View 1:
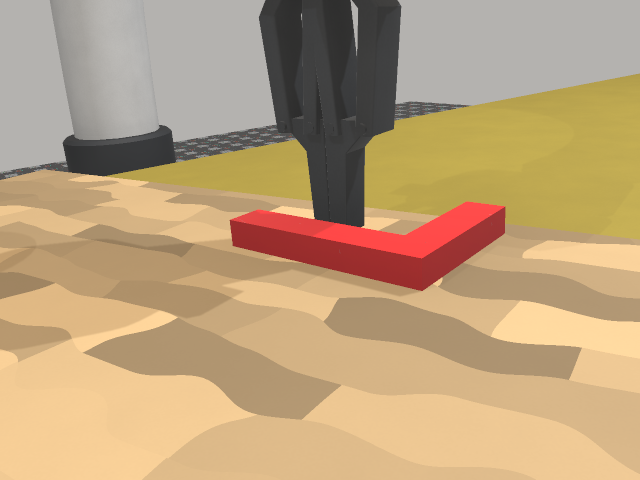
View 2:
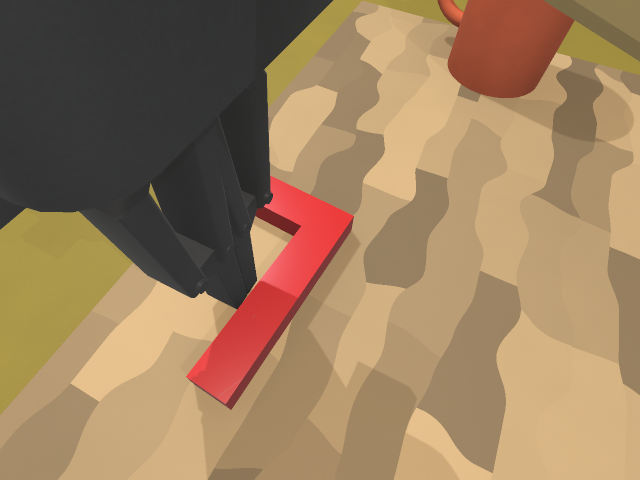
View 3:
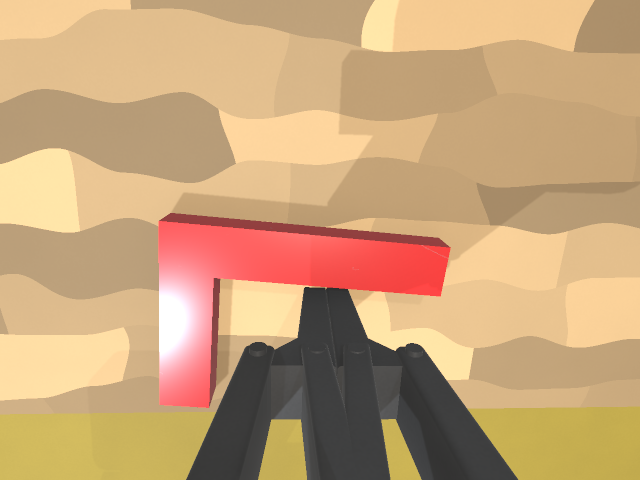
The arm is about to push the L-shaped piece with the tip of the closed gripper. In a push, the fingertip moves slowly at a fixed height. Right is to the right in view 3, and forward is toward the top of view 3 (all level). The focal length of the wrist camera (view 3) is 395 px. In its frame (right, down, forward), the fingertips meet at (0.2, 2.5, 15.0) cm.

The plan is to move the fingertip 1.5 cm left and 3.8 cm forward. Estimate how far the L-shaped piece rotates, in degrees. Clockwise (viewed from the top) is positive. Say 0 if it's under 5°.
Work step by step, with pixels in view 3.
The push goes from (325, 307) to (283, 207).
In view 3, it goes mostly up.
The center of mass is at (263, 283).
The push's line passes right of the center of mass.
Pushing up, right of the center of mass, turns it counterclockwise.
Answer: -33
